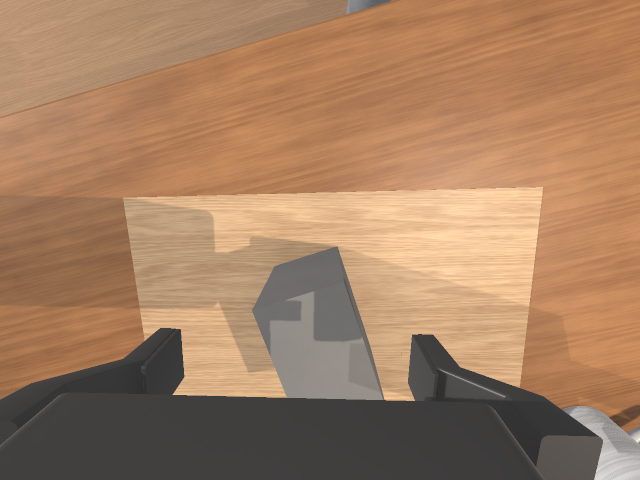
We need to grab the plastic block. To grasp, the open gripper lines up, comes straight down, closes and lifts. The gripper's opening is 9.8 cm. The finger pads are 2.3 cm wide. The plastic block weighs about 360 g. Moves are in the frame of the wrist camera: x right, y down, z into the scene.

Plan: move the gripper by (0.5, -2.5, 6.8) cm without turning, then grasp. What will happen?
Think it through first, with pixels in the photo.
Open fingertips: (235, 277) and (388, 280)
Their height above the table: 5.1 cm
Way in: clear.
The fingers overlap it by 3.3 cm from their tips.
Width at the pads: 5.6 cm
Once gripped, the pads press on it about 10° from head-on.
Weight: about 360 g
Center of mass: (323, 331), 4.2 cm horizontally from the middle of where it's gripped
The pads can hold that.
Answer: It's held firmly, and lifts cleanly.
